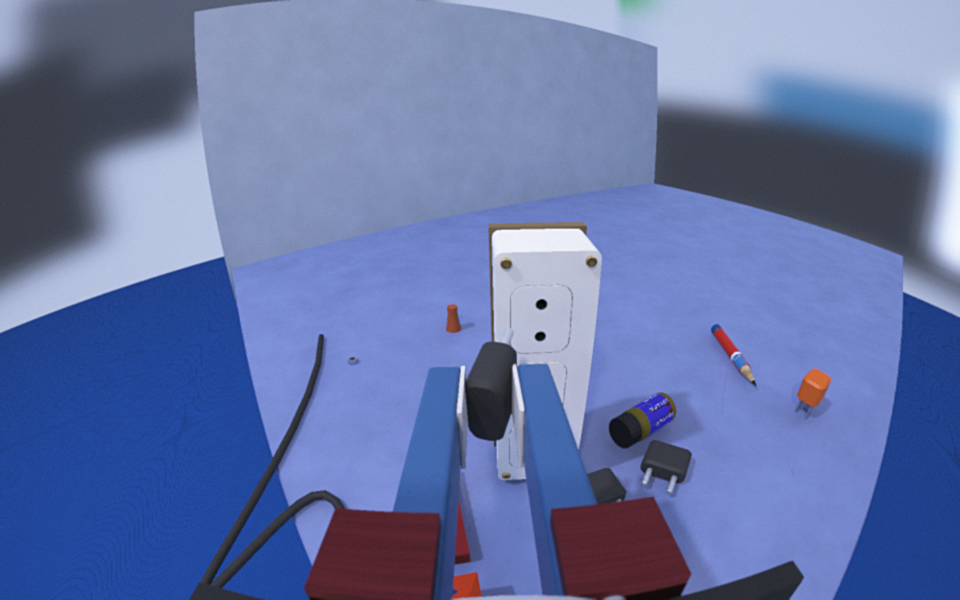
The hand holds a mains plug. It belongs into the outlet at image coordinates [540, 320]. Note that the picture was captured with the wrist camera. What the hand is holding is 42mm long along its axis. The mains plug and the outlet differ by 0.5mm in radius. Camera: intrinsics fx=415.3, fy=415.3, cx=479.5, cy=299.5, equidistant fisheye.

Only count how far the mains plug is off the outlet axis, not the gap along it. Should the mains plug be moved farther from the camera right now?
Yes

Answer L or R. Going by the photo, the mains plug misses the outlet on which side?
L

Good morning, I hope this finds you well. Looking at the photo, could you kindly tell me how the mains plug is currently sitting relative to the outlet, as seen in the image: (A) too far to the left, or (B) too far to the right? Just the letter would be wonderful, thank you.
A

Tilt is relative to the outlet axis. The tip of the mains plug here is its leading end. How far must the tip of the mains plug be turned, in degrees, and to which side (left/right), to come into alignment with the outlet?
19 degrees, left

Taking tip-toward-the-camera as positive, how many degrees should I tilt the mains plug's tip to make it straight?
-4 degrees

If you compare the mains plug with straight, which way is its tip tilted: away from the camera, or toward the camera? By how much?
Toward the camera, 4 degrees

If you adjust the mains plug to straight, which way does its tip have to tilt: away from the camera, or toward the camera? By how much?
Away from the camera, 4 degrees
